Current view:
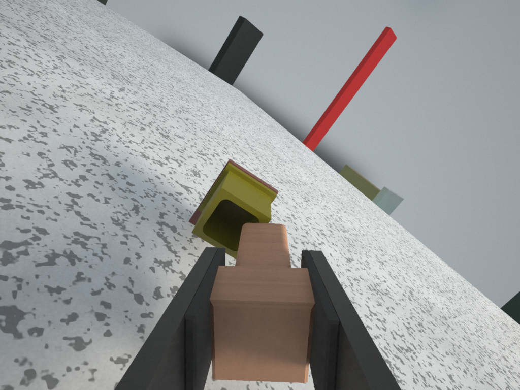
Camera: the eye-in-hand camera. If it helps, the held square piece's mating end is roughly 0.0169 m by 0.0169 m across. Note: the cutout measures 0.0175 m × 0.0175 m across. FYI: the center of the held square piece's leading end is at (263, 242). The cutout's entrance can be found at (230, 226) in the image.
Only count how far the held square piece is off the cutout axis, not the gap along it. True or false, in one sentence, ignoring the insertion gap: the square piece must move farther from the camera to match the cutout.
False, it must not move farther from the camera.
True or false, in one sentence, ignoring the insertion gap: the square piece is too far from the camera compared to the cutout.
True, it is too far from the camera.
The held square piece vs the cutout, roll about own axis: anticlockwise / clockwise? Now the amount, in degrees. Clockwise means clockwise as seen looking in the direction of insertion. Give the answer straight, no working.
anticlockwise, 33°
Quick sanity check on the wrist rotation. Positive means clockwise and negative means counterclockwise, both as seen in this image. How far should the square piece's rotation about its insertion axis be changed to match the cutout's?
33°
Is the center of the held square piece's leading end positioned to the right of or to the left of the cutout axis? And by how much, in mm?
right, 13 mm
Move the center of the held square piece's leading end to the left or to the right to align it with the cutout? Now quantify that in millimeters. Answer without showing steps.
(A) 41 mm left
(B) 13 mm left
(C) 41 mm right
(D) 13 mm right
B
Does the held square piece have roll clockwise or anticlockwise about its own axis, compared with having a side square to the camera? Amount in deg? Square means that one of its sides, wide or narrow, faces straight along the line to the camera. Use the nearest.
0°
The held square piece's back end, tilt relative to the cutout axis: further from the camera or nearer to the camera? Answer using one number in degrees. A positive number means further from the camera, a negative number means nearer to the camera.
0
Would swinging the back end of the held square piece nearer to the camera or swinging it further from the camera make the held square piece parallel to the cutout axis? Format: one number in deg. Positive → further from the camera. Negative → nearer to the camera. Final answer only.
0
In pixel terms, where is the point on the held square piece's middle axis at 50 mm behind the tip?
(261, 339)
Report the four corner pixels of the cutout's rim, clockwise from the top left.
(223, 196), (262, 220), (237, 254), (199, 231)
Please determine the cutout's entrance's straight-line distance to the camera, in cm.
12.4 cm
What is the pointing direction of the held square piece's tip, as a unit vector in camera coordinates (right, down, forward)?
[0.02, -0.33, 0.94]
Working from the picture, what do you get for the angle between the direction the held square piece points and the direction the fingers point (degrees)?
12°
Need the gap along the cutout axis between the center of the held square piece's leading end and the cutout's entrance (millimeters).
1 mm
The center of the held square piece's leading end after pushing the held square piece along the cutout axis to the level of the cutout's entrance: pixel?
(263, 240)
